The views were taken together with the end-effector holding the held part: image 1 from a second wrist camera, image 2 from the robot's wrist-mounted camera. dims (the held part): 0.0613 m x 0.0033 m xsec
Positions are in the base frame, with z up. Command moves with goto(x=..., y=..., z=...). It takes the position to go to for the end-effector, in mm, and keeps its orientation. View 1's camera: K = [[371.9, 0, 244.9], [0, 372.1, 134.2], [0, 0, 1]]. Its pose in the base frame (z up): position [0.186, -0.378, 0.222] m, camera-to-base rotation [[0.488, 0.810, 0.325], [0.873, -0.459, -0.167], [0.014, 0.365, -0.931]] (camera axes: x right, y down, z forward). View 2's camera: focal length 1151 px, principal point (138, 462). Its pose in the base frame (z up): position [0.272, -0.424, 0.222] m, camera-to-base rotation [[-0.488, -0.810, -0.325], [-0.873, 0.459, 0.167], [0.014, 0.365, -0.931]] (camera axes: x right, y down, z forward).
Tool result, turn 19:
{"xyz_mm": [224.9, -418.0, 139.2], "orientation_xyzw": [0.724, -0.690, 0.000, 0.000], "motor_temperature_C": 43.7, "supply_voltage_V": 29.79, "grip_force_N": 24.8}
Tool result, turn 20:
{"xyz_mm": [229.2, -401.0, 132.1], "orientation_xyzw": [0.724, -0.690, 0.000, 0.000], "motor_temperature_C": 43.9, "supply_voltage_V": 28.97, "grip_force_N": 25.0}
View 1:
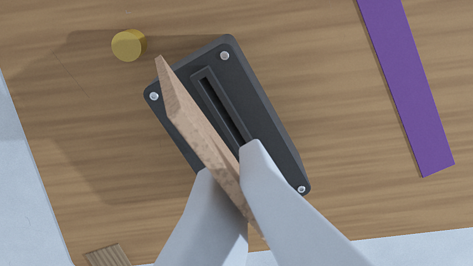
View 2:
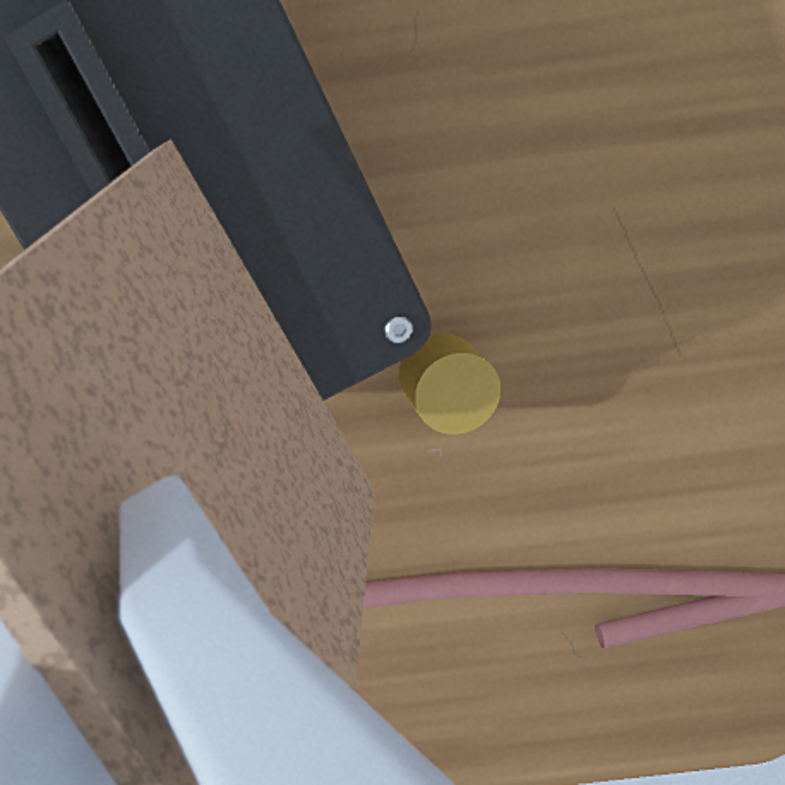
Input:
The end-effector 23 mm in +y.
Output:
goto(x=229.2, y=-378.0, z=132.1)
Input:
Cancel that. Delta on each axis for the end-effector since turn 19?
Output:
[4.3, 17.0, -7.1]
